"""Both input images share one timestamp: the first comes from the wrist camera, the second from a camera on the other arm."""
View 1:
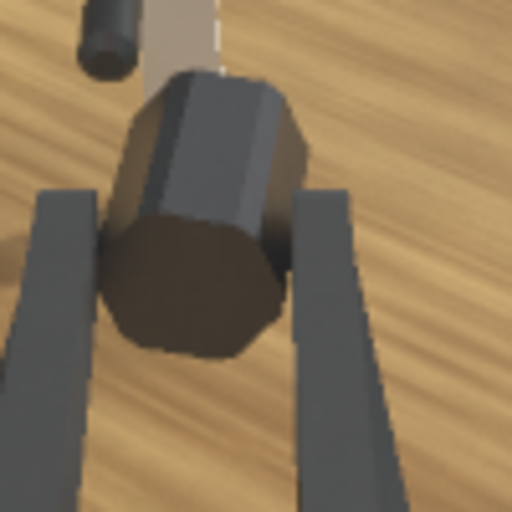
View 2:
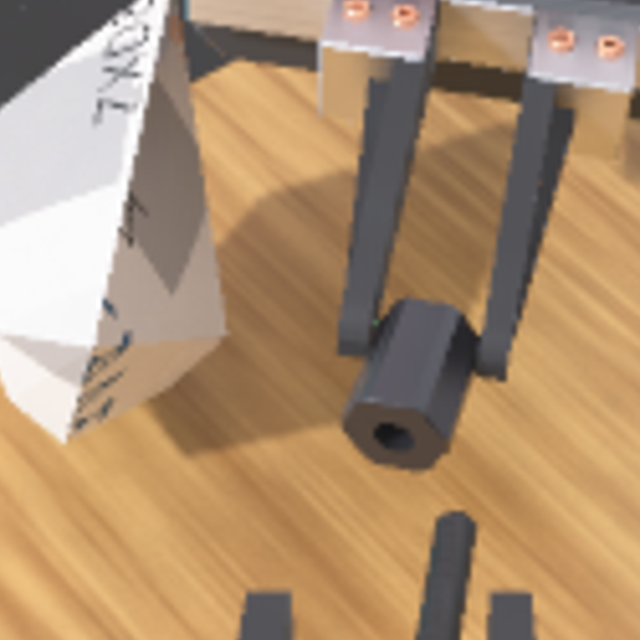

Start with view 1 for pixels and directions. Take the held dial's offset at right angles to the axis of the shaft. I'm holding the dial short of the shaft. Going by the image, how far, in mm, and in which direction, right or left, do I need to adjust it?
10.6 mm, left
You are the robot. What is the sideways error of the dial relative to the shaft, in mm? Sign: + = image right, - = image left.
+10.6 mm
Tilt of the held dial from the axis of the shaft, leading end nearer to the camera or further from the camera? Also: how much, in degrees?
nearer, 2°
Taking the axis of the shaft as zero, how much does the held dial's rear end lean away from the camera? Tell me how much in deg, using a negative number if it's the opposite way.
2
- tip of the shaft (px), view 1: (106,65)
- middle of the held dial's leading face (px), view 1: (220,139)
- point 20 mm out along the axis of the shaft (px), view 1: (92,198)
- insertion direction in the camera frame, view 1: [0.00, -0.50, 0.87]
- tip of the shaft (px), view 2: (458,516)
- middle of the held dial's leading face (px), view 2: (393,437)
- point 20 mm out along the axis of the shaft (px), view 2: (477,399)
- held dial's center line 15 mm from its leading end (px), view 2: (422,358)
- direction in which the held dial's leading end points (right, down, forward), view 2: [-0.26, 0.74, -0.62]
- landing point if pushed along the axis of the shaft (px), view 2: (380,504)
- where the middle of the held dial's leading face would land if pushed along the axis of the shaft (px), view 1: (222,66)
